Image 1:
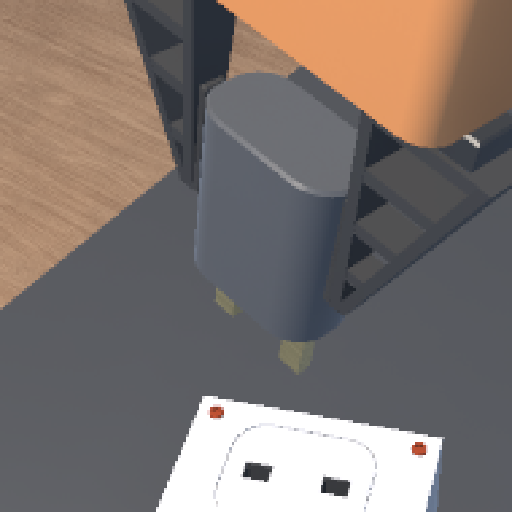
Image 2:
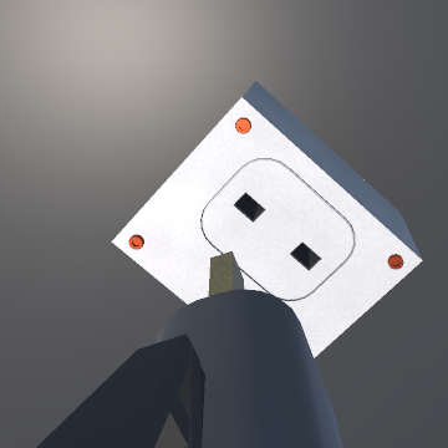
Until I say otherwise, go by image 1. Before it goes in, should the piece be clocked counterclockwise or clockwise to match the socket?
counterclockwise

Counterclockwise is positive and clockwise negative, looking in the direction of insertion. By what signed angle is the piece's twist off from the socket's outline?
-30.2°

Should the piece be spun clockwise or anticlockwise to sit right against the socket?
anticlockwise

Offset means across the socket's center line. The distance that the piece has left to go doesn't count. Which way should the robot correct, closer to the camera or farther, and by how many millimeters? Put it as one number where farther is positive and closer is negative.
-5.2 mm

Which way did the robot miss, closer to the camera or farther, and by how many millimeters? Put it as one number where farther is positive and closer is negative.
+5.2 mm

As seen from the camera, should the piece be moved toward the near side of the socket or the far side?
near

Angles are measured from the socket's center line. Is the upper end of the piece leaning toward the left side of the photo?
No

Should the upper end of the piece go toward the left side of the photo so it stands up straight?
Yes

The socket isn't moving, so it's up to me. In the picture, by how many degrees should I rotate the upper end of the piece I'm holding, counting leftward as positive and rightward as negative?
10.5°

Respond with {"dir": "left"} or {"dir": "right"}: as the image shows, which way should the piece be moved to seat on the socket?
{"dir": "right"}

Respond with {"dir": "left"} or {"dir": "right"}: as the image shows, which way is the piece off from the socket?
{"dir": "left"}

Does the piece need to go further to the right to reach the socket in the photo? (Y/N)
Y

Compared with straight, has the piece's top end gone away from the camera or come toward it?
Toward

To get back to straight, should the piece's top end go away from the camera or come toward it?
Away
